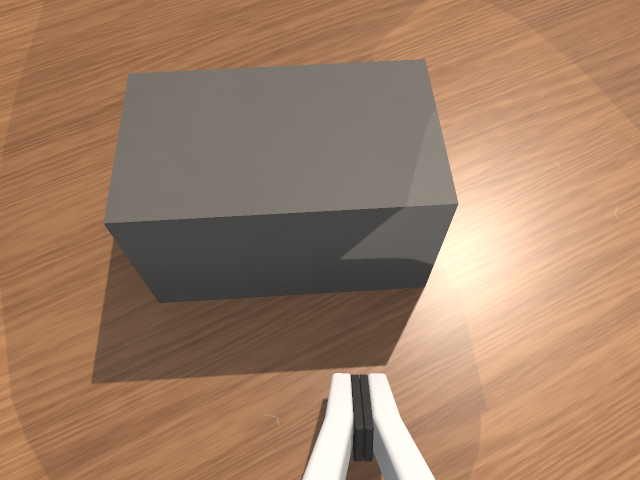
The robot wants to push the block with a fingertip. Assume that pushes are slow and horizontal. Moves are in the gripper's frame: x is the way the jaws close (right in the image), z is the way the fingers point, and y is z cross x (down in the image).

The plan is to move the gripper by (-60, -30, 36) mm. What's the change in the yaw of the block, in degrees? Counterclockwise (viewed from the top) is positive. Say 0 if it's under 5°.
-21
